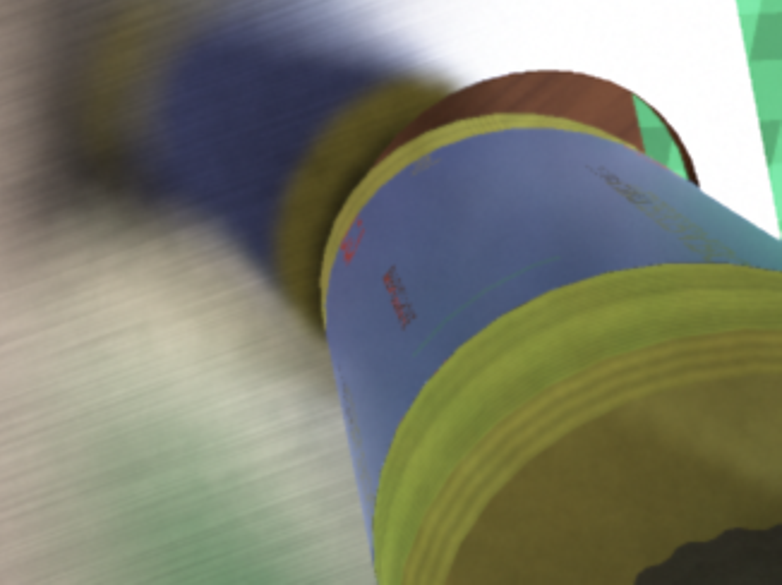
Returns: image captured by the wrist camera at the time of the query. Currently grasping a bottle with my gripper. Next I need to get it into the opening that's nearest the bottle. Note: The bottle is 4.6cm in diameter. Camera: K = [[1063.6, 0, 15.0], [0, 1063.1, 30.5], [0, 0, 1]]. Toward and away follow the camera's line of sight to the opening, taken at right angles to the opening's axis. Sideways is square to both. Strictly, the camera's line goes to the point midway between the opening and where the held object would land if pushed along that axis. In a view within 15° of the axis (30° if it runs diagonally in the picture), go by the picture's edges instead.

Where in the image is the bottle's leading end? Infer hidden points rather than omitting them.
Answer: (509, 290)
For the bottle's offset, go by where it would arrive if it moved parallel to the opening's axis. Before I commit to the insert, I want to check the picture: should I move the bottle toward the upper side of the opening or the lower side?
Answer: Move it toward the upper side in the picture.
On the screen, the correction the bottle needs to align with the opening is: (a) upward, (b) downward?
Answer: (a) upward
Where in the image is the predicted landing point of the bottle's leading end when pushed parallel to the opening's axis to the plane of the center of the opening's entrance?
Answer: (485, 269)
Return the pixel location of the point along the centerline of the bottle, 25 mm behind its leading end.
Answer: (570, 378)
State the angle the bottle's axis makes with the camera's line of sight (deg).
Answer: 24
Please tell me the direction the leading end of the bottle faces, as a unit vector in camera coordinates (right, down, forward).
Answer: [0.20, -0.12, 0.97]
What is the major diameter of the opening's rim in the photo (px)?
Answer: 378
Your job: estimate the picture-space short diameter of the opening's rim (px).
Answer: 325
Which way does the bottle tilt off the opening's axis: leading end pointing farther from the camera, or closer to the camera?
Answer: Farther
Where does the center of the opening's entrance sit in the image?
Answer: (524, 248)
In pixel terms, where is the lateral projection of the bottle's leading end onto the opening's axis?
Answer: (550, 268)
